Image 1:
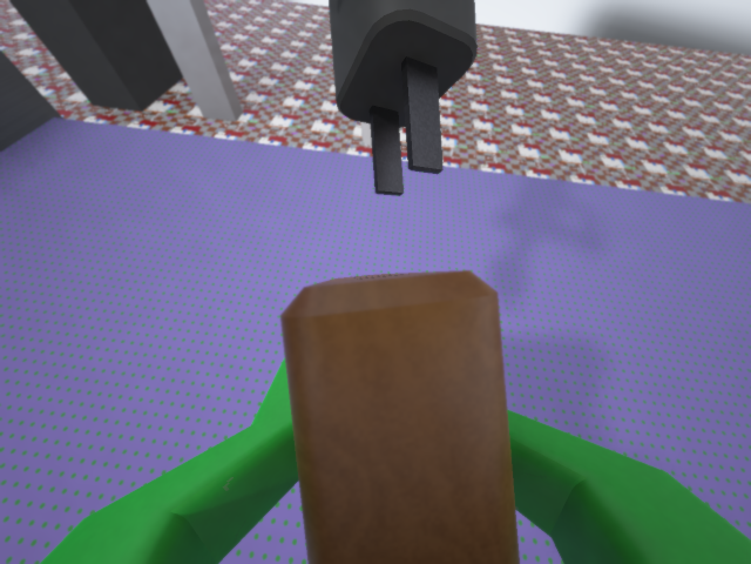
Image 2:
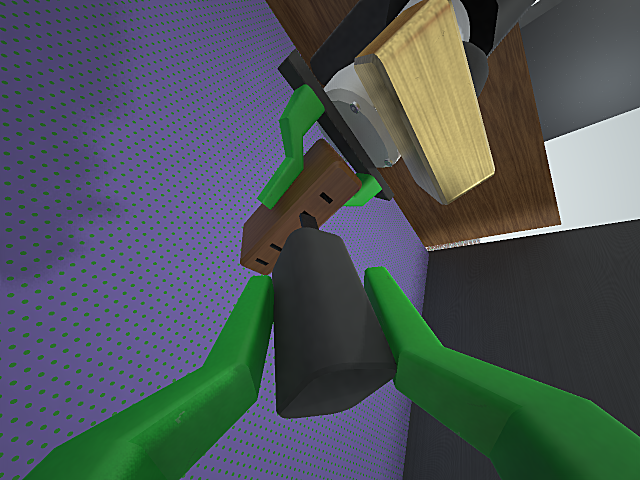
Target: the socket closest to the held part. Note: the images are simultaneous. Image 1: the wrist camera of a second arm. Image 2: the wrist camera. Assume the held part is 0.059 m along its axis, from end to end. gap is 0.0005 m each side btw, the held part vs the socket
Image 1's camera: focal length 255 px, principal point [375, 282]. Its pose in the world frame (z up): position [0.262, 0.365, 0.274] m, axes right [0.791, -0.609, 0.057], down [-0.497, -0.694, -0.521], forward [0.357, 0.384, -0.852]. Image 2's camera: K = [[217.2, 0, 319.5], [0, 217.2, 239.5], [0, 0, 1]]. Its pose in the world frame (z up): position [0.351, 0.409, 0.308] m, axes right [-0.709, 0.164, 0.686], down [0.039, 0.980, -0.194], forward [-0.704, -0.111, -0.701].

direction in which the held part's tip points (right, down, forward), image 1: [0.07, 1.00, 0.03]

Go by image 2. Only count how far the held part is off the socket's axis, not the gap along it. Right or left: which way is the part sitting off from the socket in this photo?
left

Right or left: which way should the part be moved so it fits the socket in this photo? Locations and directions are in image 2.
right
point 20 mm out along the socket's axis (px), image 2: [326, 232]

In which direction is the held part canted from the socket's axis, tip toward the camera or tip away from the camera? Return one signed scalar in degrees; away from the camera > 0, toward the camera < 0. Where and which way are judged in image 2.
+1.4

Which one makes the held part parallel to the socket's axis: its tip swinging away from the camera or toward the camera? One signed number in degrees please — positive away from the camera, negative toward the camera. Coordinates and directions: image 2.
-1.4

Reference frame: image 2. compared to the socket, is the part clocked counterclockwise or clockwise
counterclockwise

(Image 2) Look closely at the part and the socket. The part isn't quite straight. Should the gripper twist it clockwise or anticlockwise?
clockwise

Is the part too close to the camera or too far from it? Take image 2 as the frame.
Too close

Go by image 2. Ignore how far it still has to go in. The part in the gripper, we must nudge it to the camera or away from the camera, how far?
Away from the camera, 3.6 mm.

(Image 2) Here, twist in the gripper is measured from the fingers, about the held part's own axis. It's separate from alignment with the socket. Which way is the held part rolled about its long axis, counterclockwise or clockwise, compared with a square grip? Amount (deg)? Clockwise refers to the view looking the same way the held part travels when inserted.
28.0° clockwise
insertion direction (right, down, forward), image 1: [0.10, 0.99, 0.04]
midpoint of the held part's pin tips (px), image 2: [300, 228]
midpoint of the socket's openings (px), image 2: [317, 207]
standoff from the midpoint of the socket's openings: 17.0 mm
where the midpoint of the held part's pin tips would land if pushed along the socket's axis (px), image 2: [295, 207]
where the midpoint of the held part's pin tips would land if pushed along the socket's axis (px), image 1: [414, 272]

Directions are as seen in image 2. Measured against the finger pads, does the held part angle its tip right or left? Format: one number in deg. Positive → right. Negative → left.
-7.5
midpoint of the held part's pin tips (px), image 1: [405, 184]
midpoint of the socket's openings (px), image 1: [376, 276]
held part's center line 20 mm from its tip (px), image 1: [398, 78]

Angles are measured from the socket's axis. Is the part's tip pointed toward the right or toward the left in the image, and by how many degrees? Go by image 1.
Toward the left, 1.5°

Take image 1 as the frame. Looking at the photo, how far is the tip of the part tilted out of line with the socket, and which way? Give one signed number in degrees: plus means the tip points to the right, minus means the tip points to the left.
-1.5°

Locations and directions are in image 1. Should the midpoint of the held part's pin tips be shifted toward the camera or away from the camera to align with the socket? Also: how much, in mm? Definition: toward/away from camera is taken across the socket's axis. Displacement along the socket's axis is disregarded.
7.7 mm toward
